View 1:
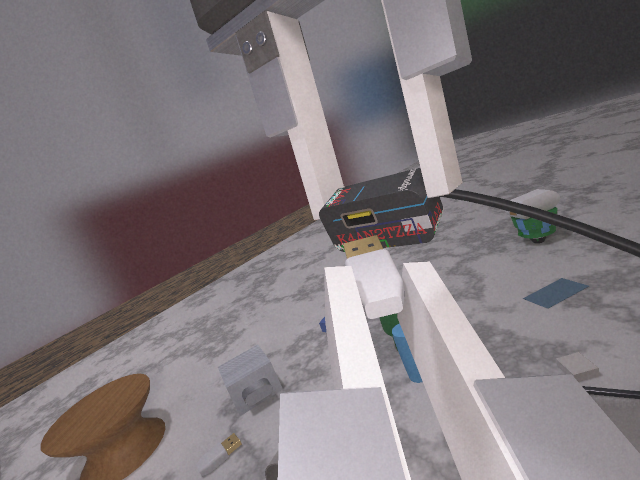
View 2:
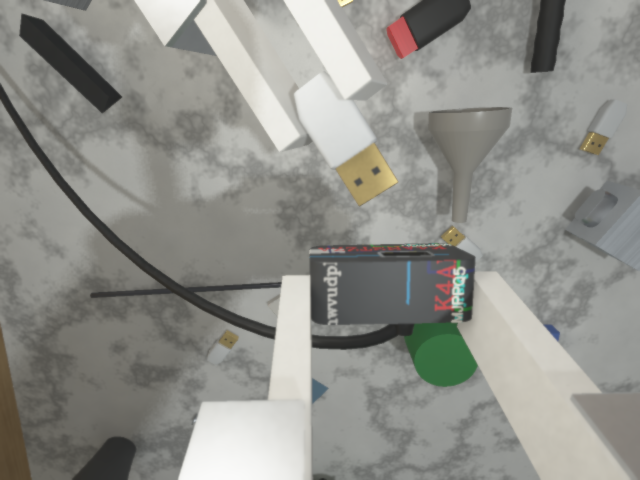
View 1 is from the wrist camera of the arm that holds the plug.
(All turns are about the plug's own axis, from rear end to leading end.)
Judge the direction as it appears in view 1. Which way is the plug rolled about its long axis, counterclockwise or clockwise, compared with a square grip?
Counterclockwise
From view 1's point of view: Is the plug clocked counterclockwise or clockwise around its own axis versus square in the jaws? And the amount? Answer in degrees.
Counterclockwise, 13 degrees
